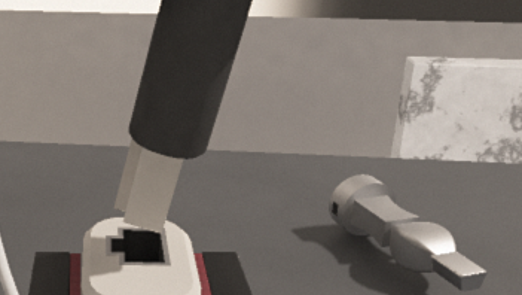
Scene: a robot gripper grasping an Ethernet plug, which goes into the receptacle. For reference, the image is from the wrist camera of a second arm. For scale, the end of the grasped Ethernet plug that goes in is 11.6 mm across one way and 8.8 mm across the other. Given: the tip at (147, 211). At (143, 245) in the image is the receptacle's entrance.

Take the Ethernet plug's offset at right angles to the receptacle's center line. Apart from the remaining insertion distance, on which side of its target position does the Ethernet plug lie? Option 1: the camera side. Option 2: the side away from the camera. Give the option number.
1

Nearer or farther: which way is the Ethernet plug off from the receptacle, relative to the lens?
Nearer

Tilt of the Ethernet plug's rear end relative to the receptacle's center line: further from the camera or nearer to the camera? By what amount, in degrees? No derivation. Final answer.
Nearer, 5°

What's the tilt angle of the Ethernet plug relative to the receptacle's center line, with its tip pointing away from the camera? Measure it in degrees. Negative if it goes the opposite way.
5

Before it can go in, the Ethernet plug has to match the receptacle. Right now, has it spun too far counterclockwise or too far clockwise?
clockwise

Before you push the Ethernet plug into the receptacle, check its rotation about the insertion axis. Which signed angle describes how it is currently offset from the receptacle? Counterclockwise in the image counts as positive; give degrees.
-11°

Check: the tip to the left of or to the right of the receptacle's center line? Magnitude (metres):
Right, 0.0005 m

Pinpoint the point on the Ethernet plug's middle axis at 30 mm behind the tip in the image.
(192, 48)

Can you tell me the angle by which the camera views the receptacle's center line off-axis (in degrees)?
62°

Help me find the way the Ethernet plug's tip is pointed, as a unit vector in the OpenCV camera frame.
[-0.19, 0.87, 0.45]

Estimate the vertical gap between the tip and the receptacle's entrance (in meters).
0.0075 m

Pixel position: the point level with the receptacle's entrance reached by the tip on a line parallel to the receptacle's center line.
(145, 250)

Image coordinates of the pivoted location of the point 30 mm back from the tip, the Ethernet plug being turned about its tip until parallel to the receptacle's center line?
(153, 38)
